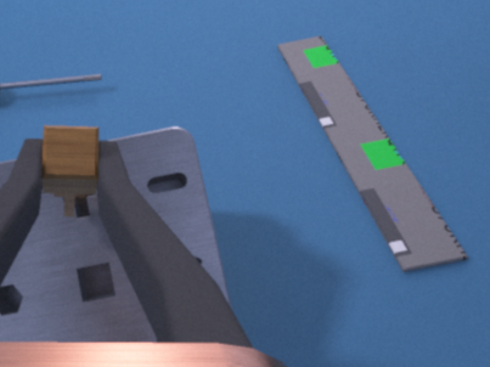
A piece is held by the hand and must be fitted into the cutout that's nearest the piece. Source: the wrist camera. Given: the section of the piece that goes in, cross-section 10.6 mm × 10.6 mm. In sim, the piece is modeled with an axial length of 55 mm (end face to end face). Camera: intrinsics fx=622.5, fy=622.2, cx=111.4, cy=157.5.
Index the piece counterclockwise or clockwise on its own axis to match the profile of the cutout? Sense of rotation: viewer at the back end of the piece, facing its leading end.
counterclockwise
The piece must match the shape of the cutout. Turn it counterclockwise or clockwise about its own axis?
counterclockwise
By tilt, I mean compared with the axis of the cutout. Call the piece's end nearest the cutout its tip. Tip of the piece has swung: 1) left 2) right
1
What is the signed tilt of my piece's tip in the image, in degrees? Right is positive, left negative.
-7°
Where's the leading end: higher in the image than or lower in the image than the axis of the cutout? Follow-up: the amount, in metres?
0.0010 m lower
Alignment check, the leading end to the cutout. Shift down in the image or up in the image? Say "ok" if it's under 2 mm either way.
ok
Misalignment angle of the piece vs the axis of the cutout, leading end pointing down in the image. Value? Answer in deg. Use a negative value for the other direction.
+9
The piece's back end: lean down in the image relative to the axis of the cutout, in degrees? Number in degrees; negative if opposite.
-9
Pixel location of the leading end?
x=69, y=201
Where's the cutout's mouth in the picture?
x=80, y=200
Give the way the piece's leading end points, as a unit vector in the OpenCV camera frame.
[-0.07, 0.31, 0.95]
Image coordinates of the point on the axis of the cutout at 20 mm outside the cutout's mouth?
x=74, y=195
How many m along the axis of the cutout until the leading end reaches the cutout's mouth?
Can't tell exactly from nearly end-on: roughly 0.0000 to 0.0180 m. A side view would settle it.
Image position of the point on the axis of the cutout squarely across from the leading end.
x=78, y=198
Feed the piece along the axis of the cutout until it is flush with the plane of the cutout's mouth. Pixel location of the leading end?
x=71, y=203
